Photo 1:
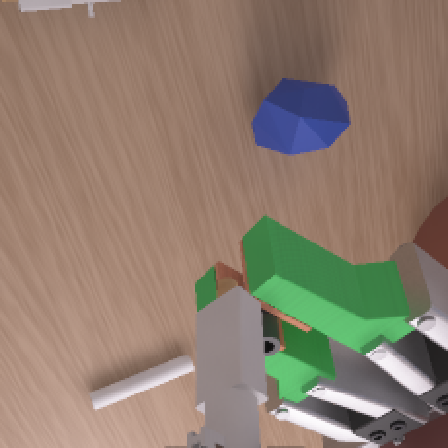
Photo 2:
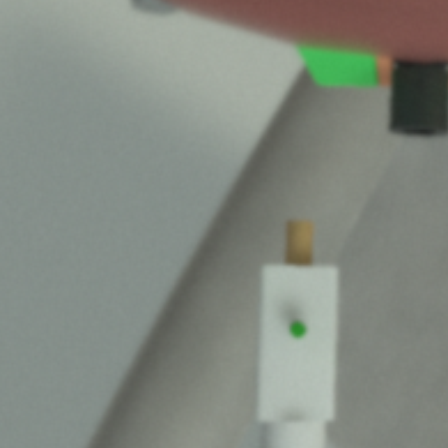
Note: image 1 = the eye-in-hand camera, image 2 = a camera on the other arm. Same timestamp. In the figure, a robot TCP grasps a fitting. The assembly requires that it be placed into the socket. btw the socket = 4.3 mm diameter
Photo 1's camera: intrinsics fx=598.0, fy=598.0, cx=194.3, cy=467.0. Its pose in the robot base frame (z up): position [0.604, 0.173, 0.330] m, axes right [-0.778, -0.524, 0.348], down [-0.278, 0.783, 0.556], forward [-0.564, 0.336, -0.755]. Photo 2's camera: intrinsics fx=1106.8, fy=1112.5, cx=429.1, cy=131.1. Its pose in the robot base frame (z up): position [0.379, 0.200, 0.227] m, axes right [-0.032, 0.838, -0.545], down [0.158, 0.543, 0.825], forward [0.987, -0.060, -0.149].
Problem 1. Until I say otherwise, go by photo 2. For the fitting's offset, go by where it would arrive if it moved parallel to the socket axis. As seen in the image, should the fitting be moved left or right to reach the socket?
Right
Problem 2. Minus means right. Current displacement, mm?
15.4 mm
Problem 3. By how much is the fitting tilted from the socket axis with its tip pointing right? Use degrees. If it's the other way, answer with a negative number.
-1.2
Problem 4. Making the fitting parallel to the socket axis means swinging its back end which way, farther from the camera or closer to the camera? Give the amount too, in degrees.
1.2 degrees closer
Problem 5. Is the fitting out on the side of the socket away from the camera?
Yes
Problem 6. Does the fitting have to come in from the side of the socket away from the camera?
Yes
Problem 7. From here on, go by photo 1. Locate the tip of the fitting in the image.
(227, 284)
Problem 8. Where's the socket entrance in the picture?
(265, 347)
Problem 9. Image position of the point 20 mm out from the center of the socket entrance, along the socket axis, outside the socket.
(272, 414)
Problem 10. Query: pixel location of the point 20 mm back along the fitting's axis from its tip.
(230, 366)
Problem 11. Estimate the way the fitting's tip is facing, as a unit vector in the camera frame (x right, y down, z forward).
[0.00, -0.88, 0.47]
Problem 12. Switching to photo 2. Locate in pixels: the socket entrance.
(419, 132)
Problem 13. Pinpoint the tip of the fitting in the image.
(300, 221)
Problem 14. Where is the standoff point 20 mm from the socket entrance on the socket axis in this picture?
(412, 295)
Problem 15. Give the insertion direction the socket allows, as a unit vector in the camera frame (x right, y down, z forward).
[0.04, -0.99, 0.16]
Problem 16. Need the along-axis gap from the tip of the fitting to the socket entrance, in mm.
9.5
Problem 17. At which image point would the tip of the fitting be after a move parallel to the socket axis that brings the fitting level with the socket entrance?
(303, 157)
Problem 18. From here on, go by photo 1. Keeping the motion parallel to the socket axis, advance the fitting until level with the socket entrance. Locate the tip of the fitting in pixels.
(224, 250)
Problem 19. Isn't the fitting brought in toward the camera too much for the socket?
Yes
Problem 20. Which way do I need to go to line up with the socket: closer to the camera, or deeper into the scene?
Deeper into the scene.
